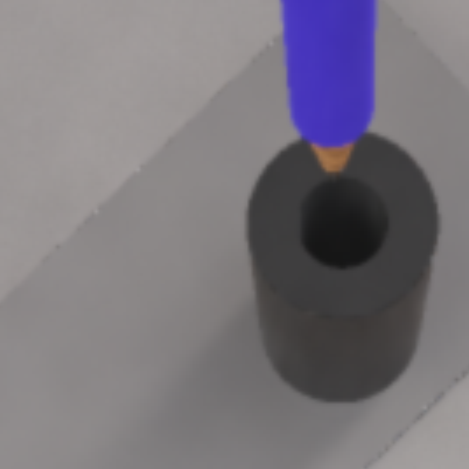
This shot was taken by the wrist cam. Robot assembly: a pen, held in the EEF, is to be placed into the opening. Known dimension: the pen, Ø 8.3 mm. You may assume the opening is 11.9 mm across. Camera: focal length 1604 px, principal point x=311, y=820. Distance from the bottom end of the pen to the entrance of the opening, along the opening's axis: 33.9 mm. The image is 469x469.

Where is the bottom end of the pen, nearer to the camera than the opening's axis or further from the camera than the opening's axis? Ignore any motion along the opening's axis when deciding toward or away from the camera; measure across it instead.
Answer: Nearer

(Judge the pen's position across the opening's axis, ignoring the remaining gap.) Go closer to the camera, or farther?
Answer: Farther.

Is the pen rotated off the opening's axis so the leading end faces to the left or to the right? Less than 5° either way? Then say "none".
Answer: none

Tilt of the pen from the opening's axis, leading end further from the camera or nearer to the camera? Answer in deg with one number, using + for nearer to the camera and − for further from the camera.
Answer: 4
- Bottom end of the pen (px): x=333, y=177
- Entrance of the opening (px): x=342, y=223
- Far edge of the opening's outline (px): x=343, y=177
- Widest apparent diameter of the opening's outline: 92 px
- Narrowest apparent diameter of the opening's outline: 91 px
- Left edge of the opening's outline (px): x=296, y=222
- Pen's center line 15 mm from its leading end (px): x=331, y=105
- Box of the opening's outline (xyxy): [297, 177, 388, 268]
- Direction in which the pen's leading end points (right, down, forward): [0.03, 0.07, 1.00]
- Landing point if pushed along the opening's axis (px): x=333, y=283
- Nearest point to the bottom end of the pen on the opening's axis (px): x=345, y=104
